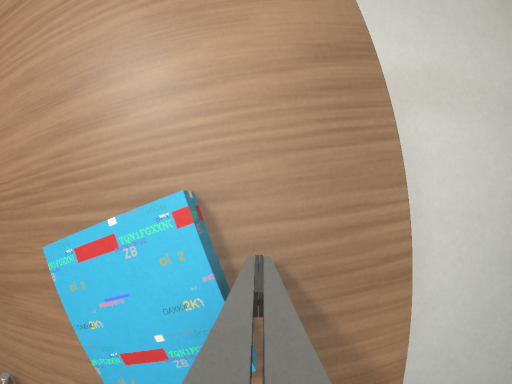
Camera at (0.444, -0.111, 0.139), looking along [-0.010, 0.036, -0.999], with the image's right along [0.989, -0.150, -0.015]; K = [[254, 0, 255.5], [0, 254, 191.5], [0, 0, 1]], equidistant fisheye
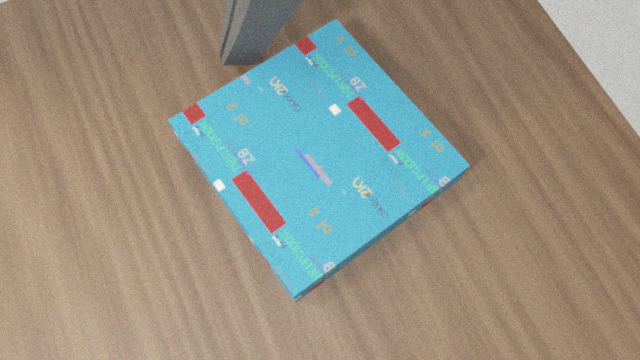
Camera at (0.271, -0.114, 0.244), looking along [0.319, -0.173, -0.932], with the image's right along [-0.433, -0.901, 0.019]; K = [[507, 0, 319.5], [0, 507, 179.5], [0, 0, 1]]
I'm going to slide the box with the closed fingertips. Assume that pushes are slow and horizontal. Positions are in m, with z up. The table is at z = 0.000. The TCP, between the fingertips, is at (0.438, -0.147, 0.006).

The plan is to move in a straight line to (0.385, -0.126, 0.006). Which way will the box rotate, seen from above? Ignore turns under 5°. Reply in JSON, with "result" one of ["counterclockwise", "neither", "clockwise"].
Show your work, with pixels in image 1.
The push goes from (259, 267) to (159, 242).
In image 1, it goes mostly left.
The center of mass is at (139, 306). Projected to the push's height, it's at (143, 303).
The push's line passes above the center of mass.
Pushing left, above the center of mass, turns it counterclockwise.
Answer: {"result": "counterclockwise"}

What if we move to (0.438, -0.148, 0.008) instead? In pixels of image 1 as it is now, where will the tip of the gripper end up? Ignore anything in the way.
(259, 271)

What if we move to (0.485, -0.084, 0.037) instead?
(343, 122)
